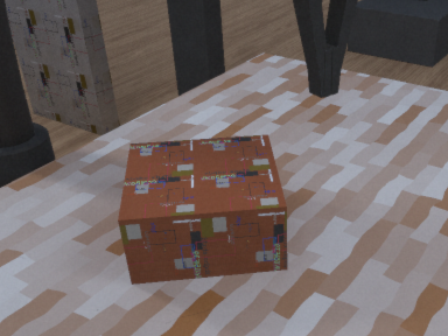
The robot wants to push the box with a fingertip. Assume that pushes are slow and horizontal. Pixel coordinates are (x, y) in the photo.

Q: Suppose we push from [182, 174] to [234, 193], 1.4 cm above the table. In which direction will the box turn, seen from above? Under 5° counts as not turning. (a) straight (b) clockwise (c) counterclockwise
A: b
